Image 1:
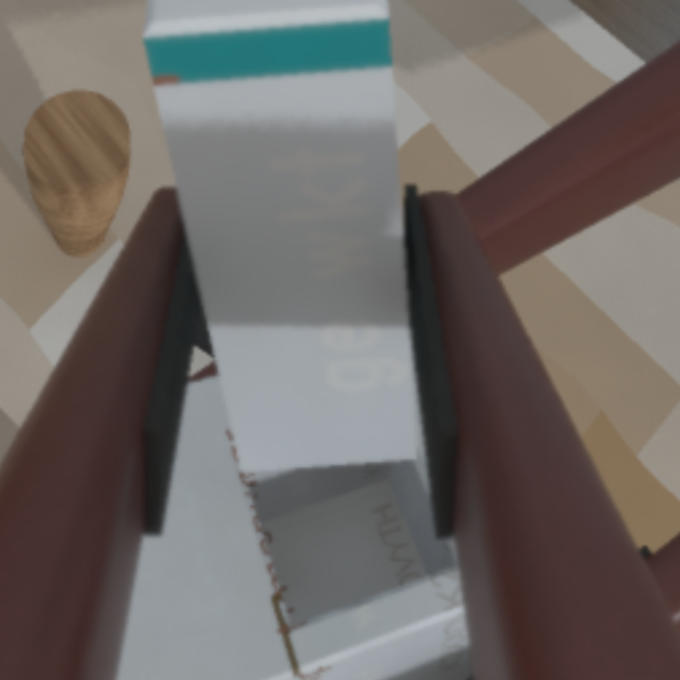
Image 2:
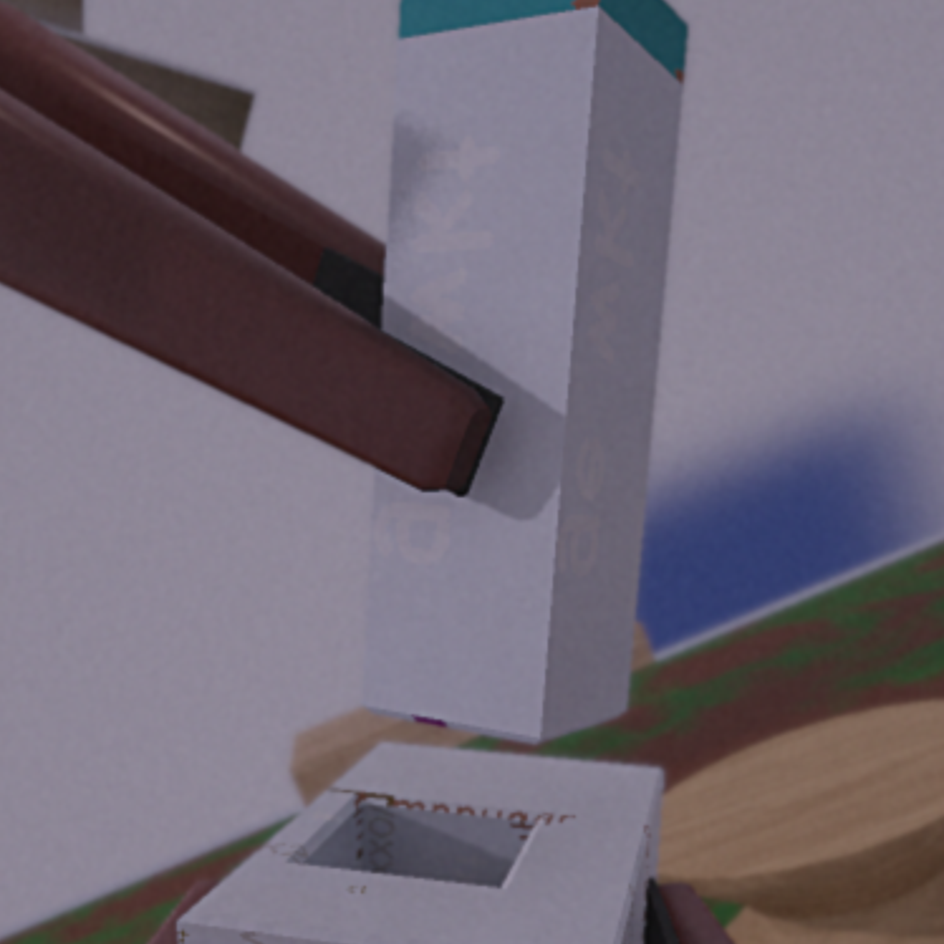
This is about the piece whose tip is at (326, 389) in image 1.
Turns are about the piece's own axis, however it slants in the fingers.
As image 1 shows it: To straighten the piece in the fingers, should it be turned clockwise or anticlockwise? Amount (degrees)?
Clockwise, 2°
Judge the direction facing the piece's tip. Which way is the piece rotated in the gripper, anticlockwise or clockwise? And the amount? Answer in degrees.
Clockwise, 2°
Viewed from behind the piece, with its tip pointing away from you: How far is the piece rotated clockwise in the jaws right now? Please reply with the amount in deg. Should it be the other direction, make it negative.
-2
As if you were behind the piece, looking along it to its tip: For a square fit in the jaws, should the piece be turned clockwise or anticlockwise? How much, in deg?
Clockwise, 2°
